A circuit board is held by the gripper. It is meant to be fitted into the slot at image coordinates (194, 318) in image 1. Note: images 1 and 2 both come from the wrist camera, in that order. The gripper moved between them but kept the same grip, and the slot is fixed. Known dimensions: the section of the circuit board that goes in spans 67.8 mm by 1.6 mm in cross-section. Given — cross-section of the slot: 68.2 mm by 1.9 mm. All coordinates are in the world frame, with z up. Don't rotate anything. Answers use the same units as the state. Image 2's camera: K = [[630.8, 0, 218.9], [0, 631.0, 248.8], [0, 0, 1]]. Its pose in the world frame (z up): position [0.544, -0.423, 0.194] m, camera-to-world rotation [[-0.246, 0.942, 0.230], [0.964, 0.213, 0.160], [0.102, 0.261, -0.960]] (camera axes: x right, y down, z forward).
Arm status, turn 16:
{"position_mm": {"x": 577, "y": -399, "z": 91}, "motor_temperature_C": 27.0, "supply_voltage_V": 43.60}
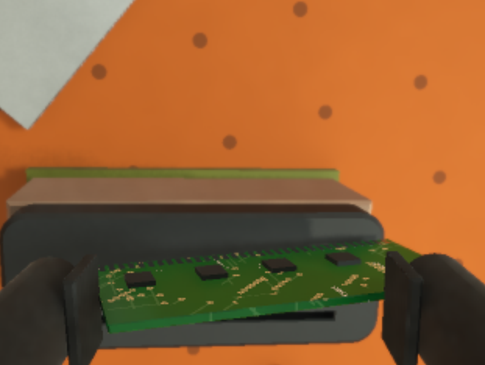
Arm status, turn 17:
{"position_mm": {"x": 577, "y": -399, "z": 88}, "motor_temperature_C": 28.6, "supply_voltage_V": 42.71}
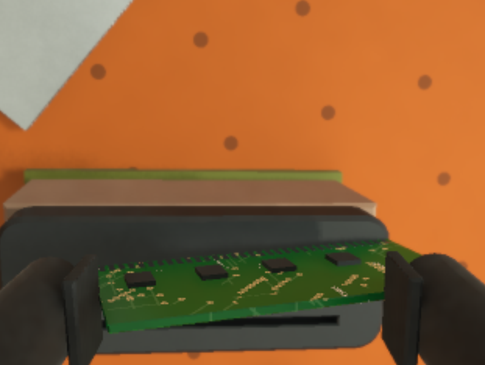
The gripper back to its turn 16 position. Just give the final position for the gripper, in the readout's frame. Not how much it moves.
{"x": 577, "y": -399, "z": 91}

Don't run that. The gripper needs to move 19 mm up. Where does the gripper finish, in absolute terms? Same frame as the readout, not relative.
{"x": 577, "y": -399, "z": 107}
